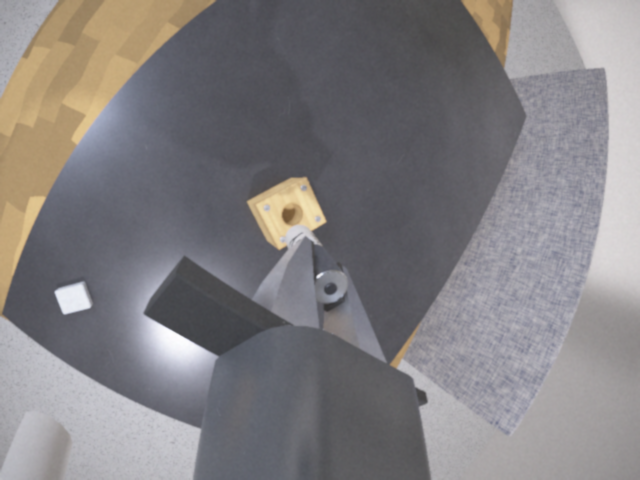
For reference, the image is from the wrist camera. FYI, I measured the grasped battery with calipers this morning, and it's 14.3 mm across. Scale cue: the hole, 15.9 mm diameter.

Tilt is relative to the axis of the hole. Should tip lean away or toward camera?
toward
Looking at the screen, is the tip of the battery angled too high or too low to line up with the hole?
Too high
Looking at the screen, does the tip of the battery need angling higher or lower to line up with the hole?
Lower
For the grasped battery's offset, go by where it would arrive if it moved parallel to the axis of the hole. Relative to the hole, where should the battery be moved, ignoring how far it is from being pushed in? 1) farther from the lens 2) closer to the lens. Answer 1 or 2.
1
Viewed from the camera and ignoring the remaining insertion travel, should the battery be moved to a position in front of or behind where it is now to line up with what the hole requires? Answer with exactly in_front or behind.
behind
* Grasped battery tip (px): (298, 237)
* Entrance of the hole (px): (293, 214)
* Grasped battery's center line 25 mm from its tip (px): (311, 258)
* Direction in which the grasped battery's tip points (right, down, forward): [-0.29, -0.37, 0.88]
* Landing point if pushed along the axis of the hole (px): (272, 223)
